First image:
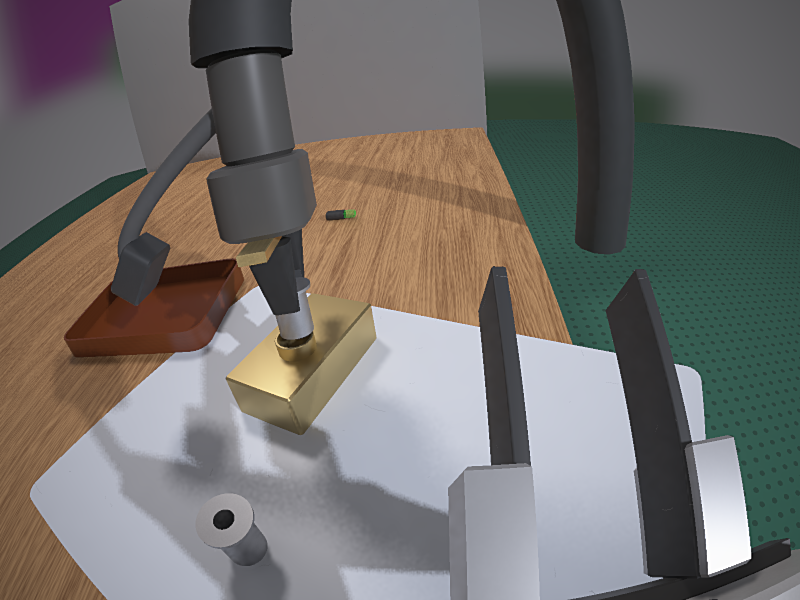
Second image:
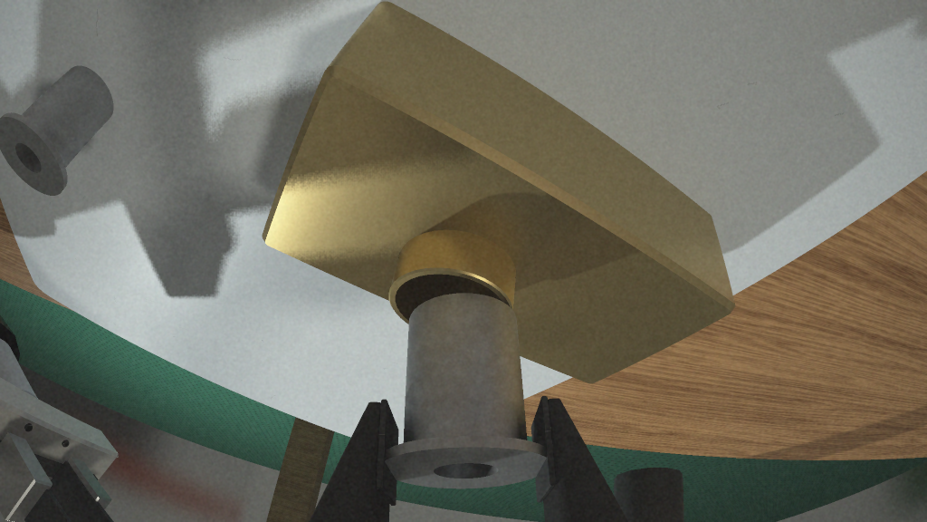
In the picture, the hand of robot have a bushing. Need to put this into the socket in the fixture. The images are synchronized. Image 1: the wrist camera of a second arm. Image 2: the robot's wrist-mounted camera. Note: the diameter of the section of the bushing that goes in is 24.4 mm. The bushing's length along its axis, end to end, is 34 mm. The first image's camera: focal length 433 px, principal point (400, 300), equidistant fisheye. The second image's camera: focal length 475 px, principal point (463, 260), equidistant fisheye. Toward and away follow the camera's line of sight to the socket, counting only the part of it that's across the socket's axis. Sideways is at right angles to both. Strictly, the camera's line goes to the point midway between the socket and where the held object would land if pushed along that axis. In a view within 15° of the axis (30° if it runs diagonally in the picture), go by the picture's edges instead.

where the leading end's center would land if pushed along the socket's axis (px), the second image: (463, 317)
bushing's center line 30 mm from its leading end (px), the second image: (465, 453)
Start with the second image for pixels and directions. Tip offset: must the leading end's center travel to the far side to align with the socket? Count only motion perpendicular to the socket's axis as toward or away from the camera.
no
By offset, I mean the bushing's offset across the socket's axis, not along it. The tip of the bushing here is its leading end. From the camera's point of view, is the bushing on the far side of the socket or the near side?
The far side
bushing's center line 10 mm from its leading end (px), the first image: (294, 318)
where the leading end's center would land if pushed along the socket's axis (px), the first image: (298, 333)
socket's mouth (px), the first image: (293, 336)
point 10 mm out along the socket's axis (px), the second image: (442, 347)
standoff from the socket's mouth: 2.0 mm
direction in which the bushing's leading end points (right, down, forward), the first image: [0.12, 0.90, 0.41]
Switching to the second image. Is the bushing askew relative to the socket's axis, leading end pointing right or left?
left
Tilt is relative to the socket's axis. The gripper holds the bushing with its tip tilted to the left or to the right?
The tip is tilted to the left.
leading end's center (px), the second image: (462, 324)
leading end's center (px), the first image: (297, 330)
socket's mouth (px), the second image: (449, 308)
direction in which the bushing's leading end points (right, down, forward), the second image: [-0.02, -0.77, 0.64]
